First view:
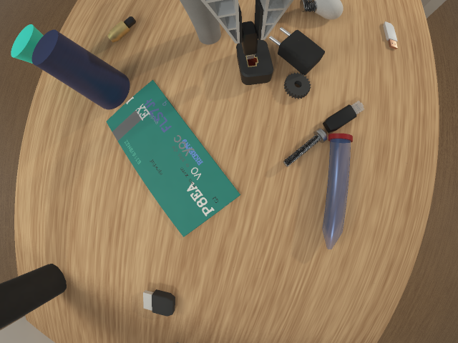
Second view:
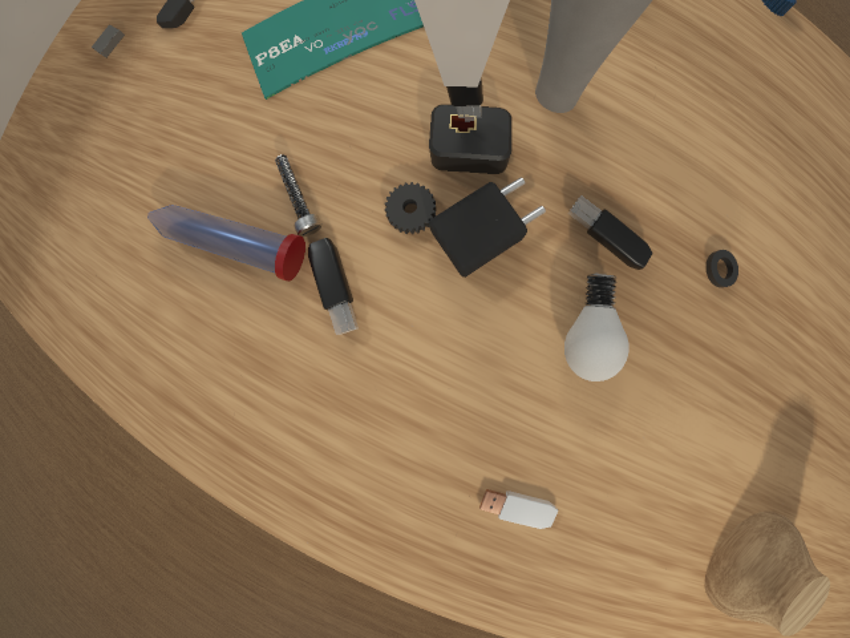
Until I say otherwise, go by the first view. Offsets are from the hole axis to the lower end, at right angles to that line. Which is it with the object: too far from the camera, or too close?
Too far from the camera, 3 mm.

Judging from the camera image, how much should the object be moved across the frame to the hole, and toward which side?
2 mm toward the right

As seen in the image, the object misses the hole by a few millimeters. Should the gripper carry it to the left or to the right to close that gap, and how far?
To the right, 2 mm

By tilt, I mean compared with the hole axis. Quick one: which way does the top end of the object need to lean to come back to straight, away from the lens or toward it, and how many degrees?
Away from the lens, 8°
